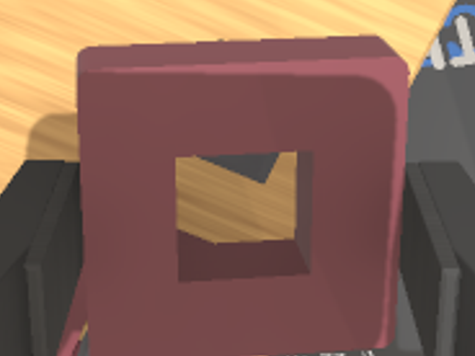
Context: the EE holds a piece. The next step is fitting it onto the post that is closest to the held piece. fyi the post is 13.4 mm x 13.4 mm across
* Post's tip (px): (240, 132)
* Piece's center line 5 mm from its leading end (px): (238, 200)
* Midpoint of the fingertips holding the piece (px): (240, 211)
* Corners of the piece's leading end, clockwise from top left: (74, 46), (387, 33), (373, 307), (89, 326)
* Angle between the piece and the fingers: 8°
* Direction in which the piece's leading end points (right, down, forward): [-0.11, -0.32, 0.94]
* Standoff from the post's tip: 1.64 cm
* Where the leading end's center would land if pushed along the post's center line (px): (234, 137)
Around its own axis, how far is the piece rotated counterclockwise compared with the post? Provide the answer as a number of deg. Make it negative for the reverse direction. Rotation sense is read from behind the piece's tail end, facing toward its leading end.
24
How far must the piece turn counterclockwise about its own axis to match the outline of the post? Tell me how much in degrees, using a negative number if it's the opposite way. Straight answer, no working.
-24
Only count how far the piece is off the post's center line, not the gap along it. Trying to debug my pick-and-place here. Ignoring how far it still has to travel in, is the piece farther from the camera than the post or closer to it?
Farther
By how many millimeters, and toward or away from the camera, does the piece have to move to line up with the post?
0.7 mm toward the camera.
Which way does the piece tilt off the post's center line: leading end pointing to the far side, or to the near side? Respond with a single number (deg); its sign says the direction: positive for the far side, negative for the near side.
1
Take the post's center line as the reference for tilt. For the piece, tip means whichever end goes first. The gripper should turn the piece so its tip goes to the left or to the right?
So the tip goes to the right.
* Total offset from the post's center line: 0.12 cm
